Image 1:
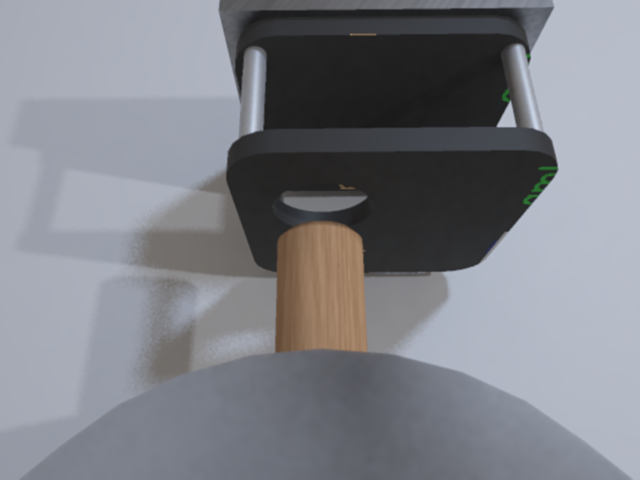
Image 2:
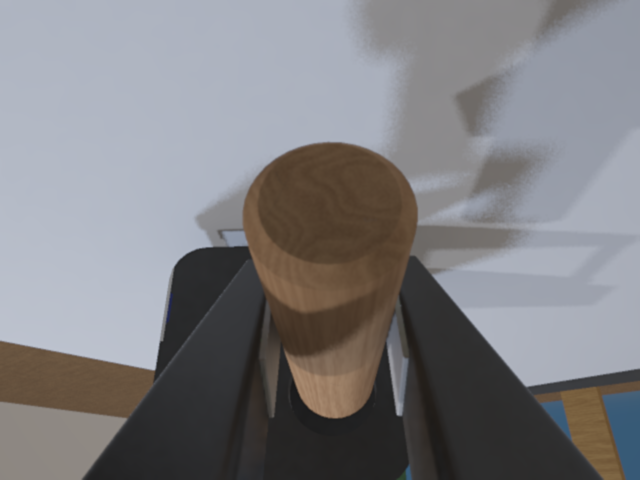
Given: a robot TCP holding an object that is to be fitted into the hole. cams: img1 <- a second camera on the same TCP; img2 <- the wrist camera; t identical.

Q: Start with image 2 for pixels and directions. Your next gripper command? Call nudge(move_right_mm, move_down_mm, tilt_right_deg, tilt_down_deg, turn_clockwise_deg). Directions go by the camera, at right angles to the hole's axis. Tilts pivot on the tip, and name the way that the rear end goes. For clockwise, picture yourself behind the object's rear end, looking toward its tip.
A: nudge(-0.8, 1.1, 0, 0, 0)
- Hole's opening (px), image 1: x=322, y=209
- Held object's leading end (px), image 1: x=319, y=235
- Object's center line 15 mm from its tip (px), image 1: x=320, y=297
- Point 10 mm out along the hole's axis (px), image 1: x=323, y=247
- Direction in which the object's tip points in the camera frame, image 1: [-0.01, -0.91, 0.40]
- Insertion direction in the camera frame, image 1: [-0.01, -0.91, 0.40]
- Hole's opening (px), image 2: x=332, y=388
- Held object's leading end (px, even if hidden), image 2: x=334, y=379
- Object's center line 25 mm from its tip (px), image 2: x=333, y=352
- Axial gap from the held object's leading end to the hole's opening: 6.4 mm
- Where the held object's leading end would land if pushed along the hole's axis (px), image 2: x=334, y=384
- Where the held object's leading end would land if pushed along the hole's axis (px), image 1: x=319, y=211
